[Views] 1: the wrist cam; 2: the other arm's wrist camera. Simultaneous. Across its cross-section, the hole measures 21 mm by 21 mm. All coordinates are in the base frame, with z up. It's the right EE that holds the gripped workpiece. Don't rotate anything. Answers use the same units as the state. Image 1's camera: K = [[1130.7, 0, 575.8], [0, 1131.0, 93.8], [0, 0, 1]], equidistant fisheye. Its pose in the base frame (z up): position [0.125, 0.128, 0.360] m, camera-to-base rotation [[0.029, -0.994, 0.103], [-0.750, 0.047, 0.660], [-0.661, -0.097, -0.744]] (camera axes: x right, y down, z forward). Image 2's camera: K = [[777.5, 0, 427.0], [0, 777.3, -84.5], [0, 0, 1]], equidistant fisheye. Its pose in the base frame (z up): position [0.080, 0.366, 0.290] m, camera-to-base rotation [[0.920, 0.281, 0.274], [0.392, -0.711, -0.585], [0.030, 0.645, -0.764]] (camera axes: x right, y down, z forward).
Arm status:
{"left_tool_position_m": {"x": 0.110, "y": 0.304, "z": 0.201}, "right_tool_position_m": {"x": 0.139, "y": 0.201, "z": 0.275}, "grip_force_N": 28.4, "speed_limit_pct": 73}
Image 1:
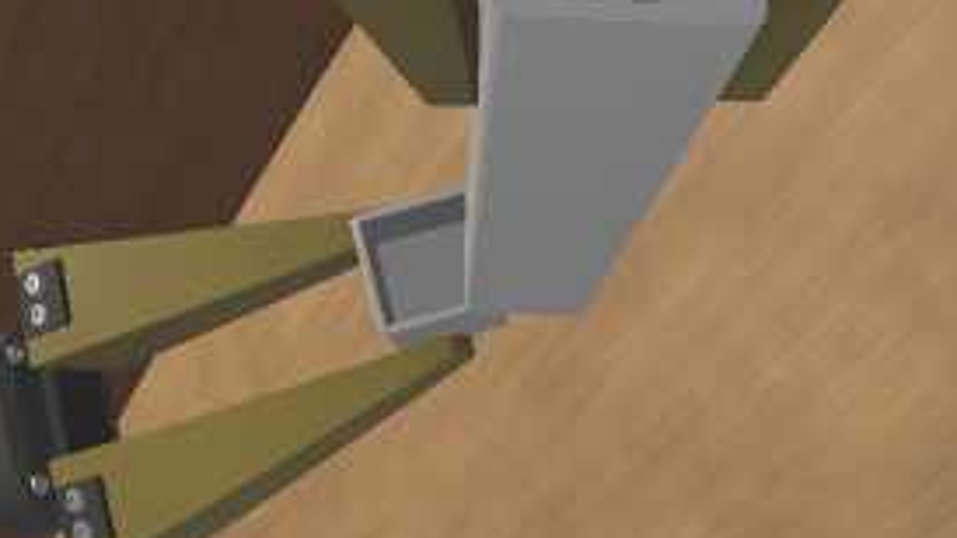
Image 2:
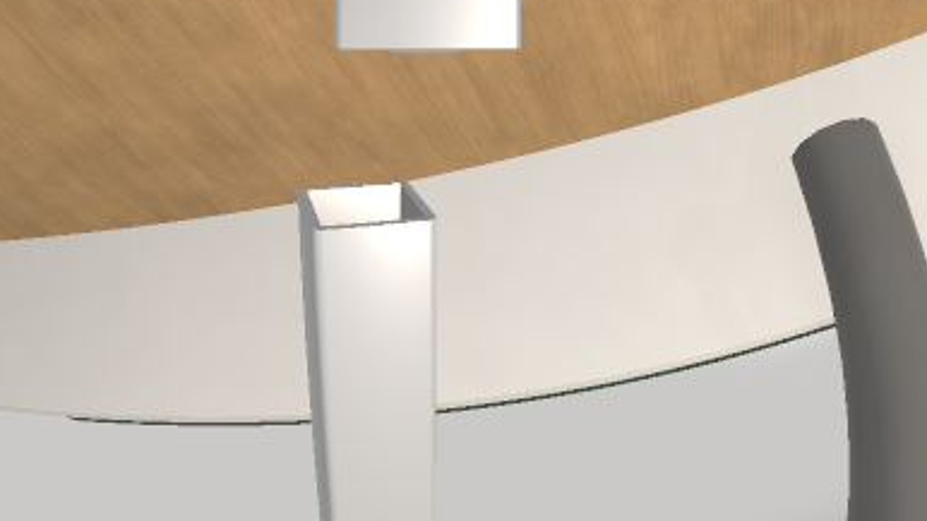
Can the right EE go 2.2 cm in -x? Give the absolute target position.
{"x": 0.117, "y": 0.201, "z": 0.275}
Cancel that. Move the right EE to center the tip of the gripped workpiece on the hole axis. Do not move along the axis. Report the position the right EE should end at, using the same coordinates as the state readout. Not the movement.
{"x": 0.143, "y": 0.217, "z": 0.288}
